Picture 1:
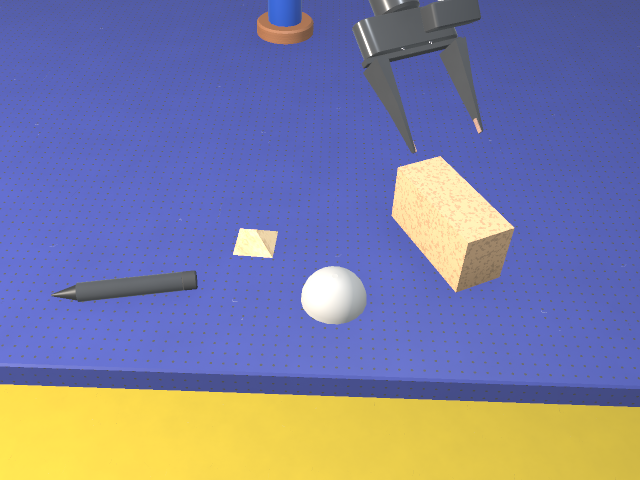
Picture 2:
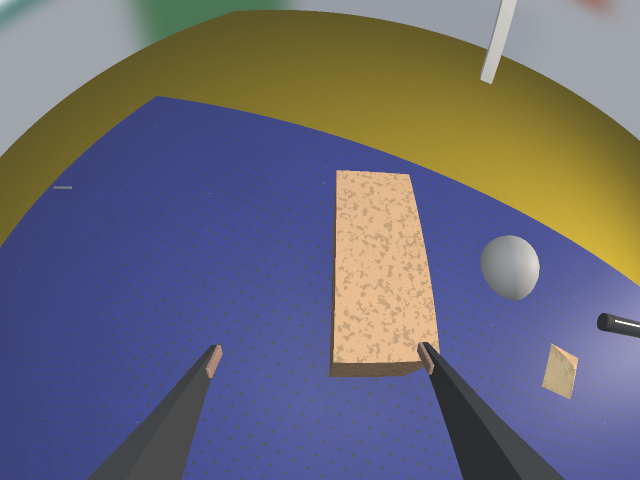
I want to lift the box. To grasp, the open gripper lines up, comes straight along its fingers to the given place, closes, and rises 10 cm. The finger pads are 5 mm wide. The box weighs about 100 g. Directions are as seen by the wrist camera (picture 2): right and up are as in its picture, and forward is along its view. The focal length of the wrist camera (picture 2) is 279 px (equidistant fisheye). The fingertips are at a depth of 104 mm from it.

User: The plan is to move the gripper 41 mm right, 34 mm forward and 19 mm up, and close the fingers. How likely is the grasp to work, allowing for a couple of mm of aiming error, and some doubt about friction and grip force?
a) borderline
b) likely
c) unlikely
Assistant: a
